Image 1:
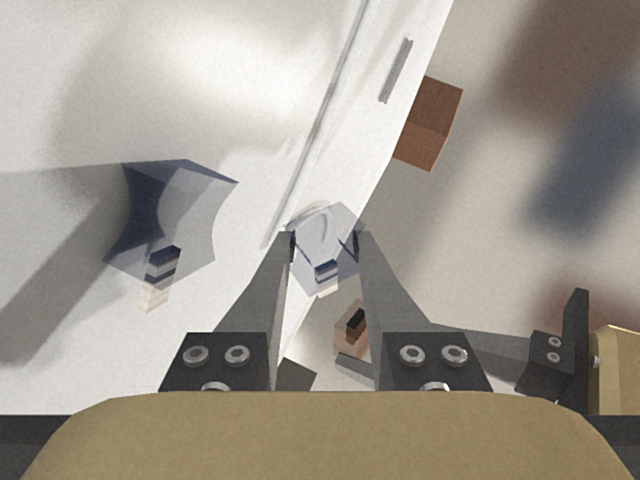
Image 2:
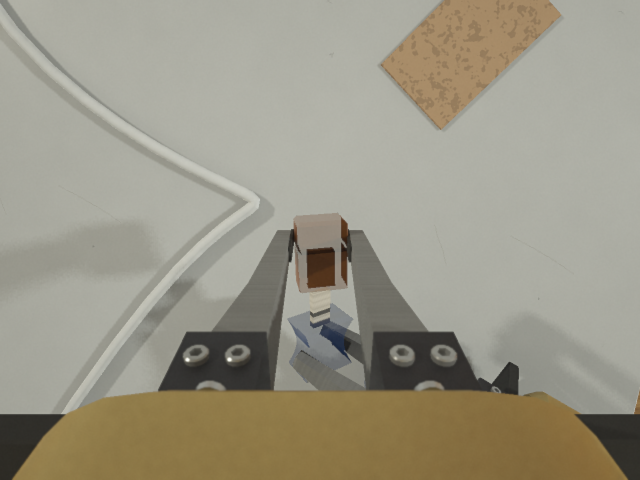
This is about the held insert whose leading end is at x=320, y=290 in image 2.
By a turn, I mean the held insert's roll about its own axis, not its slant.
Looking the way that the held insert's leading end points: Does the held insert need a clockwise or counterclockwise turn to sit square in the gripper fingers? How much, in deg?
Clockwise, 31°
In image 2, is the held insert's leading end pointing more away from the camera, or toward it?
Toward
